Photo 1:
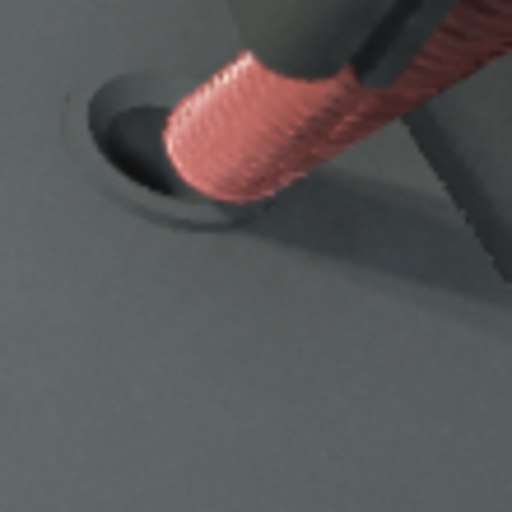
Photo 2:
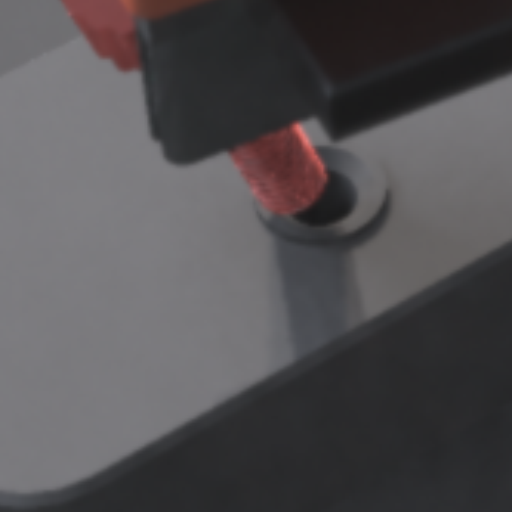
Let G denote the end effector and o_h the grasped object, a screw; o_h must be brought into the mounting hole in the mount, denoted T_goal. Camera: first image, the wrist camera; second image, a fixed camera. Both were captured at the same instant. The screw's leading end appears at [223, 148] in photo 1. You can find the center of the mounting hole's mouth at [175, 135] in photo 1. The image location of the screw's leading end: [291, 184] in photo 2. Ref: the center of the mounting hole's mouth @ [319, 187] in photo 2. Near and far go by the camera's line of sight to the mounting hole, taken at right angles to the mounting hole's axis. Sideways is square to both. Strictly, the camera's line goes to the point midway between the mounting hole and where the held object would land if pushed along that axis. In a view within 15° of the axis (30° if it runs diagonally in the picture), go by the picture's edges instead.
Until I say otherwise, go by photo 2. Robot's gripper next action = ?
Swing the screw's top 15.4° right and 6.9° farther from the camera, pivoting on its tip. Shift the screw 3 mm right and 2 mm farther from the camera. Then slide it straight in.
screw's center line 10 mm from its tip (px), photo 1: [305, 92]
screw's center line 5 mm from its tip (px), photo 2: [276, 160]
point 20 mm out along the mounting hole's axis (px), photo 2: [309, 62]
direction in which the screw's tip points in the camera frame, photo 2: [0.23, 0.49, 0.84]
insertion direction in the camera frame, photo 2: [-0.02, 0.63, 0.77]
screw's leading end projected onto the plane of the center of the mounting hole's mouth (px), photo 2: [293, 204]
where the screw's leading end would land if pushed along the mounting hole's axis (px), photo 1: [203, 177]
